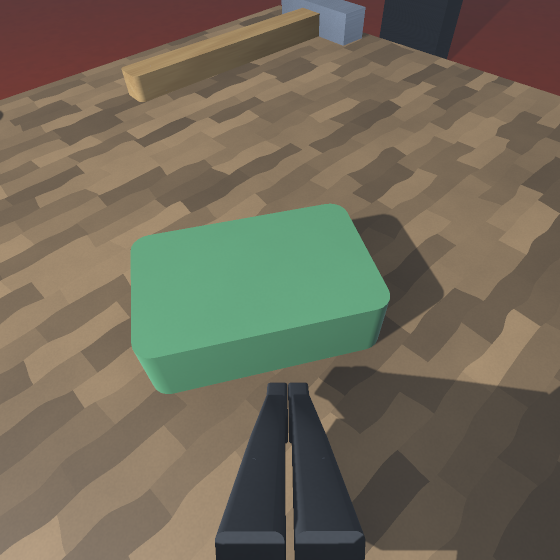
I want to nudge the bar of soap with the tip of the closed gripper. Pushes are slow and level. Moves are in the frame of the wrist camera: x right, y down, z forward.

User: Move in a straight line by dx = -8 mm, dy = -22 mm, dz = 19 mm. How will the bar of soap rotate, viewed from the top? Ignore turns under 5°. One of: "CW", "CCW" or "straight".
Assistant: straight

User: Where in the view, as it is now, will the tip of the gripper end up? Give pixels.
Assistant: (266, 319)

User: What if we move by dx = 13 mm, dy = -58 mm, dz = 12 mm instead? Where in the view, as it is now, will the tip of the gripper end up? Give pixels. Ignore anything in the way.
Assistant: (324, 219)

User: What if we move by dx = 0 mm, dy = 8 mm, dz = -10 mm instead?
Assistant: (288, 429)
